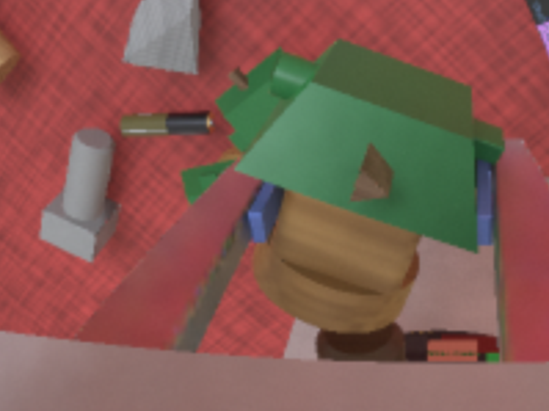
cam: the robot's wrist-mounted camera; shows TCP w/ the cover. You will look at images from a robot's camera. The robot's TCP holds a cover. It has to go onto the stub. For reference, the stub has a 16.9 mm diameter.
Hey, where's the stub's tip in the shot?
(358, 331)

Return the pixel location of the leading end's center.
(329, 278)

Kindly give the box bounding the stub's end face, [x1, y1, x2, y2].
[324, 310, 393, 354]

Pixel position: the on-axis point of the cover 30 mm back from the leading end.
(380, 135)

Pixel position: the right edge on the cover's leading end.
(403, 292)

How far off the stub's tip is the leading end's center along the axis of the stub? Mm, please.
11.0 mm

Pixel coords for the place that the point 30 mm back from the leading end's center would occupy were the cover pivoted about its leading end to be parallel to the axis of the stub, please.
(311, 125)

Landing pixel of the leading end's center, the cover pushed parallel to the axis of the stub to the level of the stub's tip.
(335, 325)

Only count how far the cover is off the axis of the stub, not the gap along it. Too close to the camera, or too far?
Too far.

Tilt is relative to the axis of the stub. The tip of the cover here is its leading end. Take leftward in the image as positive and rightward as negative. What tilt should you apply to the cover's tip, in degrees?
-21°

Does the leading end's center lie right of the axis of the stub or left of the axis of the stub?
left
